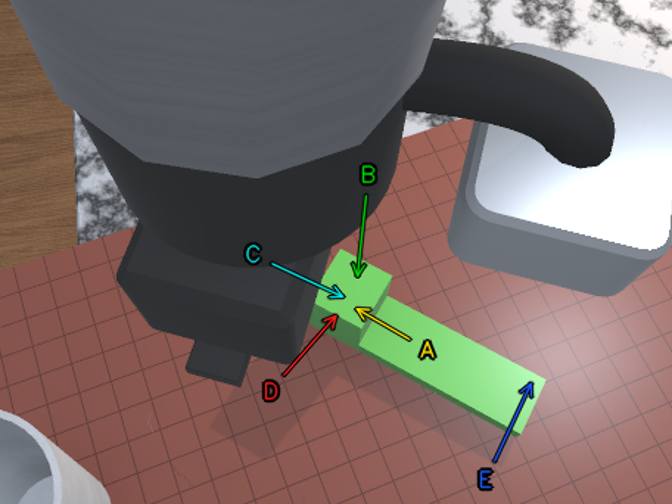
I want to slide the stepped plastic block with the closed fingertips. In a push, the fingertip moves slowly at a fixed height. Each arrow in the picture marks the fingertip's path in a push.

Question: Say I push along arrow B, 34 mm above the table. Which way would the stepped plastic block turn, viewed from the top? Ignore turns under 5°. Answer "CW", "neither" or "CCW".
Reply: CCW
